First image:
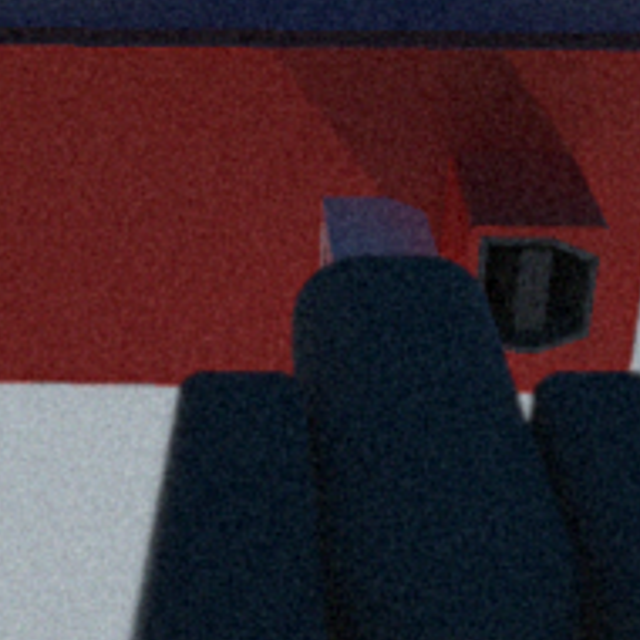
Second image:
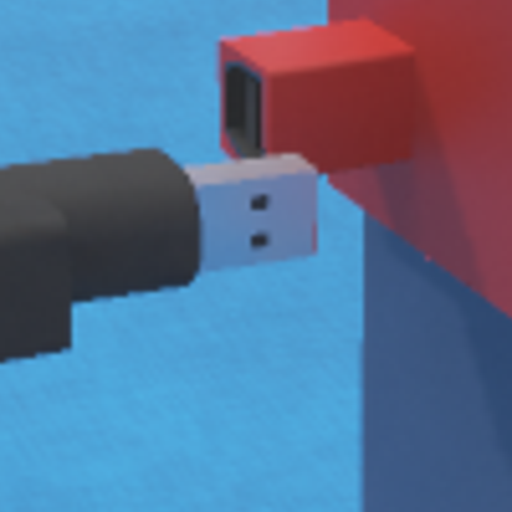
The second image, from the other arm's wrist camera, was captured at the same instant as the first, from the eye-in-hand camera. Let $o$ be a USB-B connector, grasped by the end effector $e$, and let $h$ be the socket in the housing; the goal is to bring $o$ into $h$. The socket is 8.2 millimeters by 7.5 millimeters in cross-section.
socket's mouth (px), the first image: [534, 296]
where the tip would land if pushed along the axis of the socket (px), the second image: [304, 197]

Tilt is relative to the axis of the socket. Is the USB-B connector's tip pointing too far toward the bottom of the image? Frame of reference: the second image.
Yes
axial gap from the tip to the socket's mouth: 0 mm
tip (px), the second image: [301, 198]
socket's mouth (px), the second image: [243, 112]
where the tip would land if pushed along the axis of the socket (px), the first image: [370, 244]

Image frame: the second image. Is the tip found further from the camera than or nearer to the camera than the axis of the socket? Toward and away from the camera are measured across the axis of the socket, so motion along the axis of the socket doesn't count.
nearer
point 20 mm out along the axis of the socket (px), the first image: [583, 440]

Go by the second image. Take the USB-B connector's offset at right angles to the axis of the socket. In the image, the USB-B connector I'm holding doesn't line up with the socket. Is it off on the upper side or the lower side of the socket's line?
lower

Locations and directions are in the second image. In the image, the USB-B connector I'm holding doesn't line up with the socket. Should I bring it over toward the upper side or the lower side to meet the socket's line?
upper
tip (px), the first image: [370, 246]
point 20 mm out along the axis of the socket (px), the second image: [37, 145]
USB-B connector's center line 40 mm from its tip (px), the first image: [445, 603]
